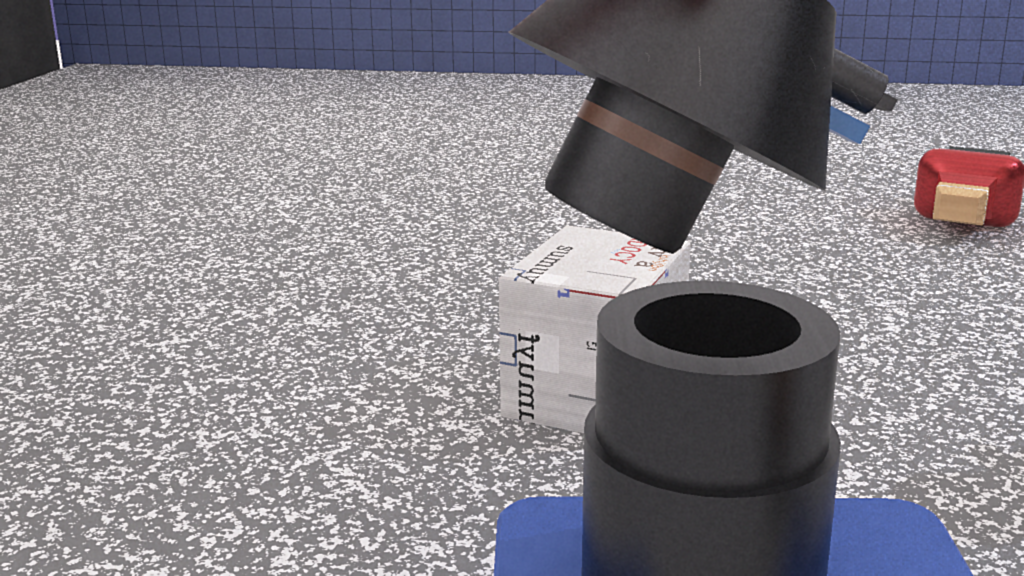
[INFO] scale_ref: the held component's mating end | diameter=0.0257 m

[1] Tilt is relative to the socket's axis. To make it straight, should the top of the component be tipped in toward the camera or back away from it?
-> It should be tipped 14 degrees in toward the camera.
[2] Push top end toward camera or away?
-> toward
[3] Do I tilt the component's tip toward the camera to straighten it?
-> No.
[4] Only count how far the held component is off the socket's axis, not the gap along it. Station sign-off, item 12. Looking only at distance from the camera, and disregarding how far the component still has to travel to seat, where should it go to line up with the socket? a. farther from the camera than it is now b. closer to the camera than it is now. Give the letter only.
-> a
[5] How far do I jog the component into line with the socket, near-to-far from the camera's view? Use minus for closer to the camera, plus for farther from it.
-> +3.4 mm
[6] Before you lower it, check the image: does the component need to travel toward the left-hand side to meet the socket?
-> No
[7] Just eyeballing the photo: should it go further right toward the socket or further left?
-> It should go further right.
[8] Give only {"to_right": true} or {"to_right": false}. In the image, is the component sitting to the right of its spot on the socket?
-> {"to_right": false}
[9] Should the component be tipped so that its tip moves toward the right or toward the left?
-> Its tip should move toward the right.
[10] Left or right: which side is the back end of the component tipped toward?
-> Right
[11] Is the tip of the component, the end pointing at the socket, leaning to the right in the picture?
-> No
